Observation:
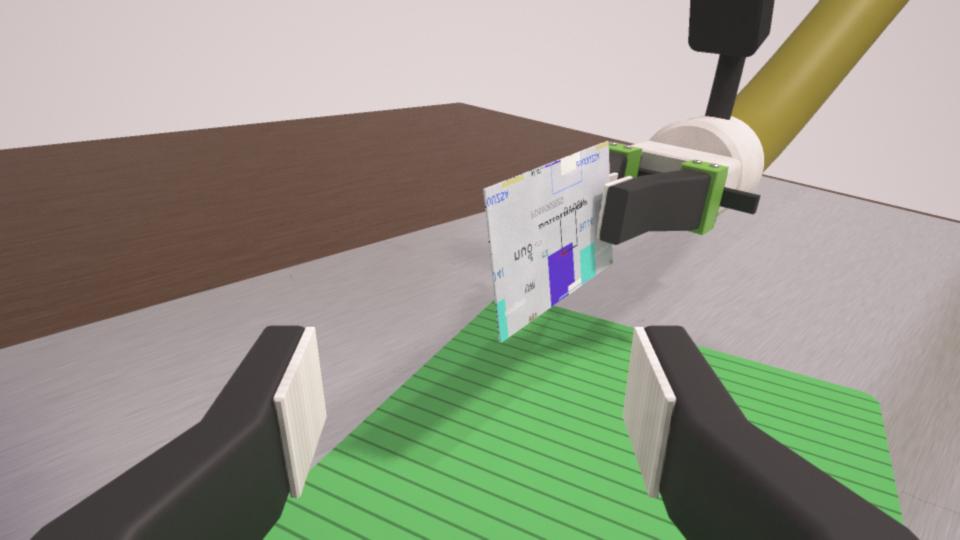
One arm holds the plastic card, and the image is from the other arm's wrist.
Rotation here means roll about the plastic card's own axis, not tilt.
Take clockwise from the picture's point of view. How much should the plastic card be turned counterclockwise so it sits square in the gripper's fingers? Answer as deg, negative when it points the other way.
-11
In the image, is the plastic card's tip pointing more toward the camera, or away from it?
toward
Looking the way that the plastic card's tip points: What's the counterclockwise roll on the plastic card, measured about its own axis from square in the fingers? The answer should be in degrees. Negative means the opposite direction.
-11
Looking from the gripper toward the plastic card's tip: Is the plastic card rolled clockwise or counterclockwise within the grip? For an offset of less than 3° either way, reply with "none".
clockwise
